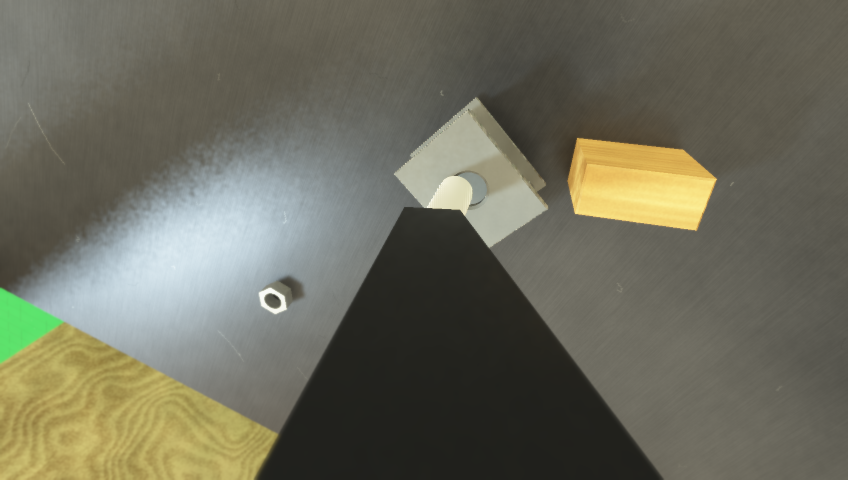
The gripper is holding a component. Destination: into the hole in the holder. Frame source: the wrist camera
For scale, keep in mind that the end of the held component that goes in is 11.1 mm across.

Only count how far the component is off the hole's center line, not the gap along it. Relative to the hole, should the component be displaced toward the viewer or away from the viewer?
Toward the viewer

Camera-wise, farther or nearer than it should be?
Farther

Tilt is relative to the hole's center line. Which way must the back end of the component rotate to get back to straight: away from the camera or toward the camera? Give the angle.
Toward the camera, 2.5°

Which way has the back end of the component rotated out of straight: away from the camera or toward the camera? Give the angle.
Away from the camera, 2.5°

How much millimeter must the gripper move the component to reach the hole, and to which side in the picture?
4 mm to the right

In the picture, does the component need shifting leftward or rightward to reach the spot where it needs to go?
It needs shifting rightward.
